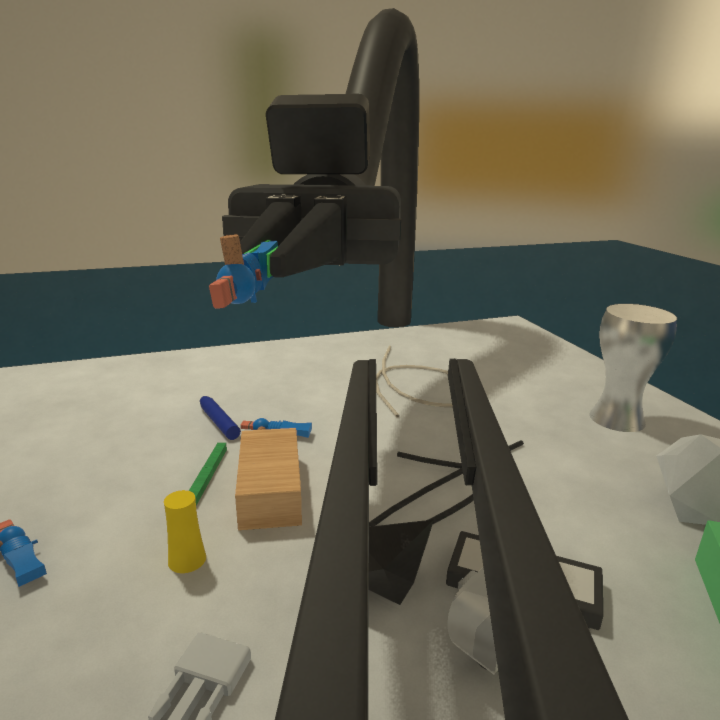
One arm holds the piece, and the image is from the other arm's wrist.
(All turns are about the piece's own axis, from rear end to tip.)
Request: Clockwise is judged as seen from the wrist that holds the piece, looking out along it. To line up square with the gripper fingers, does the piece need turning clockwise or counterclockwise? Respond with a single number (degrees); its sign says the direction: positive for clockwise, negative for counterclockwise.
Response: -7
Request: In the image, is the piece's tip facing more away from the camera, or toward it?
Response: toward
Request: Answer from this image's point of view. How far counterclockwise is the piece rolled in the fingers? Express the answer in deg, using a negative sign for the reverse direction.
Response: +7
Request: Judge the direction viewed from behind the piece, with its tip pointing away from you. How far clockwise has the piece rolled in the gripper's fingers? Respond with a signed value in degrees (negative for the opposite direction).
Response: +7
